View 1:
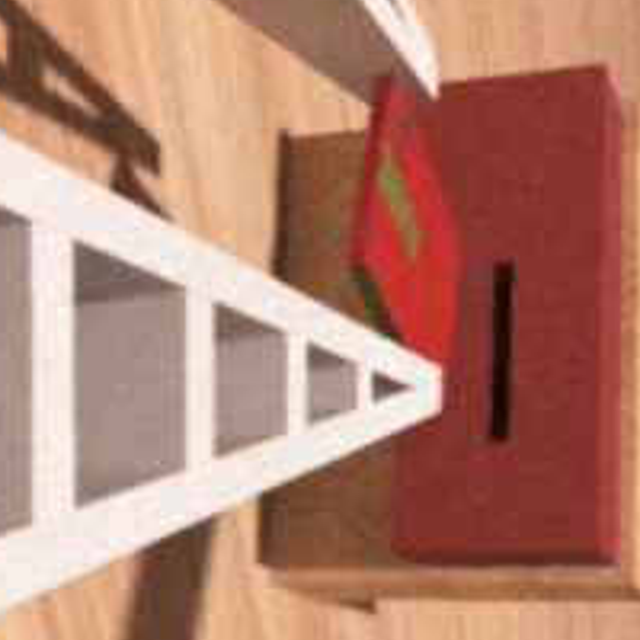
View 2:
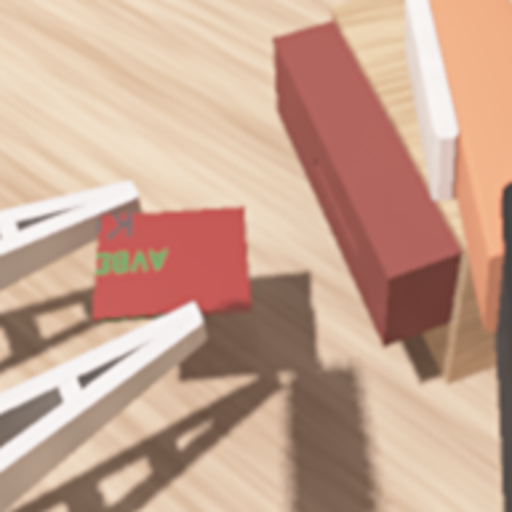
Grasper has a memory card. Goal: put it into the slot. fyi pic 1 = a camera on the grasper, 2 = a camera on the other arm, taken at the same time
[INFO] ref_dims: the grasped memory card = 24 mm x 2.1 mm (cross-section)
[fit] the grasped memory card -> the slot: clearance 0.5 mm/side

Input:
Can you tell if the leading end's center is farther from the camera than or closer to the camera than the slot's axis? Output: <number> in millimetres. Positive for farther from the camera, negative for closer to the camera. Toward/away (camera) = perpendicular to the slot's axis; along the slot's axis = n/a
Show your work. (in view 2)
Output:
View 2: leading end at (248, 256), slot at (335, 205)
View 1: leading end at (443, 335), slot at (499, 351)
Let g be the gap along the axis, d the offset away from view 2's camera, and s the offset downward in view 2
s ≈ 4.4 mm
In view 2 it looks 21.0 mm out along the axis: 0.98 g + 0.21 d = 21.0
In view 1 it looks 5.8 mm out along the axis: 0.37 g + 0.88 d - 0.3 s = 5.8
Solving: g = 21.6 mm, d = -1.0 mm
Final answer: -1.0
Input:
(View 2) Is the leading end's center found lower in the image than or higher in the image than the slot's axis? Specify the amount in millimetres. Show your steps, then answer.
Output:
Leading end at (248, 256), slot at (335, 205)
Gap along the axis ≈ 21.7 mm
Pushed straight in, it lands at (342, 224)
Its miss has a component of 20.9 px down in the image
Scale that way ≈ 4.74 px/mm
Offset = 20.9 / 4.74 = 4.4 mm
Final answer: lower, 4.4 mm
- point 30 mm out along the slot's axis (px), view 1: (435, 276)
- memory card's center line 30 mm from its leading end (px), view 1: (376, 174)
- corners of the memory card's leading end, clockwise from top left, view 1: (444, 252), (461, 251), (442, 424), (424, 424)
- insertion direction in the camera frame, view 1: [0.30, 0.16, 0.94]
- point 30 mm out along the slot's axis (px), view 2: (204, 249)
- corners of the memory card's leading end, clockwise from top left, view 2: (244, 205), (251, 306), (251, 312), (245, 211)
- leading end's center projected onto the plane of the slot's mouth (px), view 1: (488, 382)
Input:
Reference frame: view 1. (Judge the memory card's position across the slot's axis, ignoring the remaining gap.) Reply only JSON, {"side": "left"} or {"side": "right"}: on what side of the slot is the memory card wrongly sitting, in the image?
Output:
{"side": "left"}
